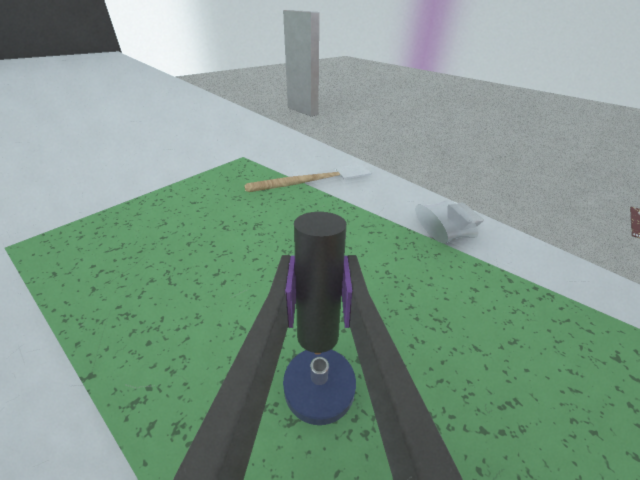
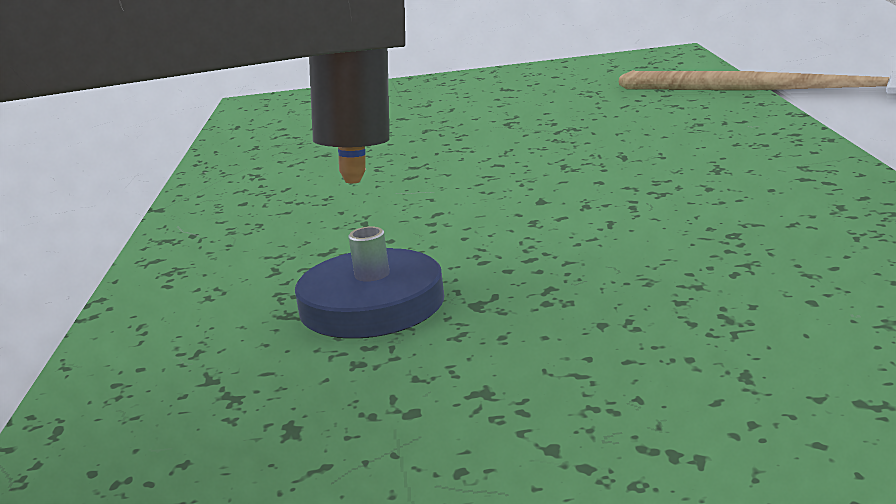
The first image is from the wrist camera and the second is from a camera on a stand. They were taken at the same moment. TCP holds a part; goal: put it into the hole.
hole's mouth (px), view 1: (319, 365)
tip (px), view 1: (317, 351)
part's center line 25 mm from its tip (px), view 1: (318, 316)
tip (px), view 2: (352, 181)
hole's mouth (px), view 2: (366, 232)
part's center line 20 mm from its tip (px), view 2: (350, 109)
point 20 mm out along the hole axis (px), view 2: (356, 165)
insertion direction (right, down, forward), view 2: [0.10, 0.92, 0.38]
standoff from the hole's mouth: 15.2 mm
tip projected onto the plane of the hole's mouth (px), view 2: (360, 232)
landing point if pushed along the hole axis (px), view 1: (317, 366)
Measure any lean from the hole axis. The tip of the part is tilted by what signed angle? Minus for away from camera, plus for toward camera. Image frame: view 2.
+4.4°
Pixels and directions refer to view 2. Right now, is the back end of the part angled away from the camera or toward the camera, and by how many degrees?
Away from the camera, 4.4 degrees
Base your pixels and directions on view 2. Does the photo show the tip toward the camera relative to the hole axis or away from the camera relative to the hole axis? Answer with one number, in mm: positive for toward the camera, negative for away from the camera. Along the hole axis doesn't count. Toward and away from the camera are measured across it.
-0.5
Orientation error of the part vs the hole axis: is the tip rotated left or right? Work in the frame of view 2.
left
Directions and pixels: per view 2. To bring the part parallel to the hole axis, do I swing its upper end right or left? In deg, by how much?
left, 6.4 degrees
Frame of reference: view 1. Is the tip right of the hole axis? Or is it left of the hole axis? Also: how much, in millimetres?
left, 1.3 mm
